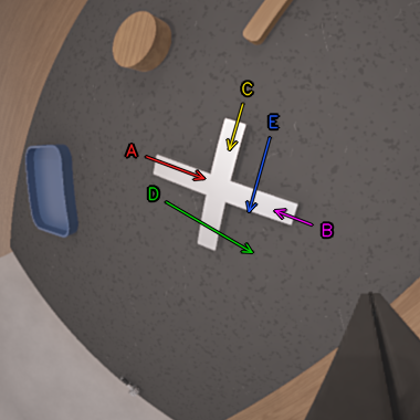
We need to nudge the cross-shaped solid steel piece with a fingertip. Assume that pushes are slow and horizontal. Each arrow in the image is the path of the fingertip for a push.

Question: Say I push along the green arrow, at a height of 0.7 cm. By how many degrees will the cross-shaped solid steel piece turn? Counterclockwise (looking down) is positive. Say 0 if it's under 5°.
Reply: 40
